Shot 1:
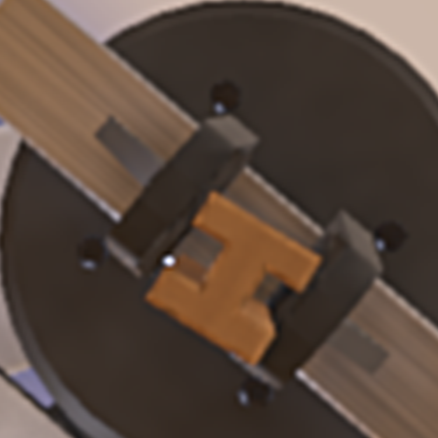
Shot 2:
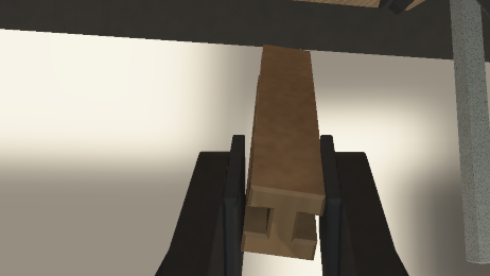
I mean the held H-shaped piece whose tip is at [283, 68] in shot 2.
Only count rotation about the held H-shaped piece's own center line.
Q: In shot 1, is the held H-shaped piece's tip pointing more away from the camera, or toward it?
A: toward
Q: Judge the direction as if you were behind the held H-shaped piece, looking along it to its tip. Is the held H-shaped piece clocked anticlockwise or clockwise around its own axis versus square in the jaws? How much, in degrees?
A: 9° clockwise
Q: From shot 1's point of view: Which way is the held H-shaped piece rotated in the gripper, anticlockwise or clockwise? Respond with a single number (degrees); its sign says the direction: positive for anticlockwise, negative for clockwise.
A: 9
